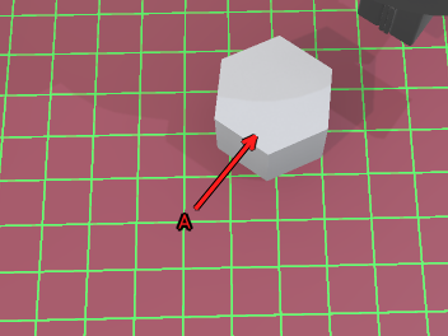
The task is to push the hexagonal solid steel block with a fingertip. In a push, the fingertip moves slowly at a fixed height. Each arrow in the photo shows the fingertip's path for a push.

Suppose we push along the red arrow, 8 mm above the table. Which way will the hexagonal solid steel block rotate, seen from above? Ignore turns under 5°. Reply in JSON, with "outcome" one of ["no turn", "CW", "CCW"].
{"outcome": "no turn"}
